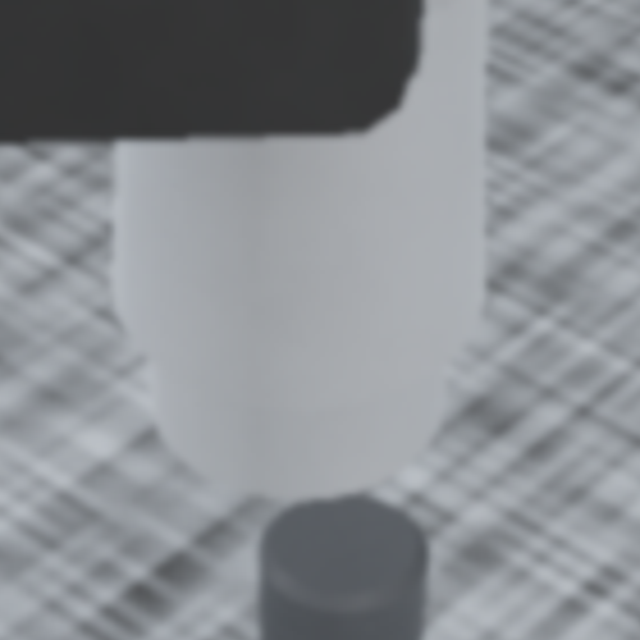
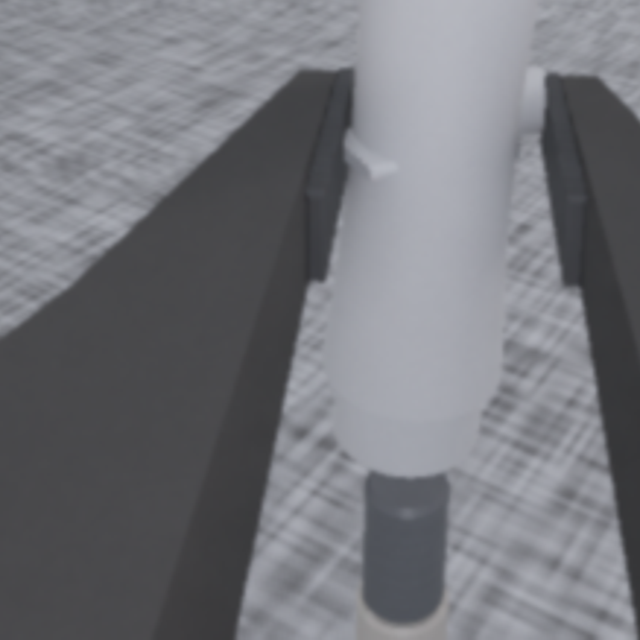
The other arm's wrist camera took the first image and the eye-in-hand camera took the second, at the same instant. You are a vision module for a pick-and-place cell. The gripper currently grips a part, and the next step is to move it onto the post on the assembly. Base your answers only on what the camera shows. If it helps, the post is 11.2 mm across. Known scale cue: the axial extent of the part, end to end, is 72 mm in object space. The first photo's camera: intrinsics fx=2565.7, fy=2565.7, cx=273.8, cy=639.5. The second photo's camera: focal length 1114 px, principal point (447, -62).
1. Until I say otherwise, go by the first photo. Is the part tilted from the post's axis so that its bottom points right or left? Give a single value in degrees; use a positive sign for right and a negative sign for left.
0
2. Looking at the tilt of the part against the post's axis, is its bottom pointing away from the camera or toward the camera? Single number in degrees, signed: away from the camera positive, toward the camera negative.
+3
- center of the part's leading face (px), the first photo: (297, 398)
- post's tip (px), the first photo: (344, 542)
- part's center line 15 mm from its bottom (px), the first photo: (299, 208)
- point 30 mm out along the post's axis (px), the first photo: (359, 155)
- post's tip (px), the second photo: (407, 480)
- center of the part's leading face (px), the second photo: (405, 426)
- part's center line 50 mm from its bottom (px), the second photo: (442, 51)
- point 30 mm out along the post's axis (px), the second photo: (415, 277)
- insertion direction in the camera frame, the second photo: [-0.04, 0.96, 0.26]
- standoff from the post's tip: 11.1 mm
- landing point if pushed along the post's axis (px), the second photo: (402, 500)
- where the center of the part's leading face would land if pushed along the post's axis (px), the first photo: (294, 529)
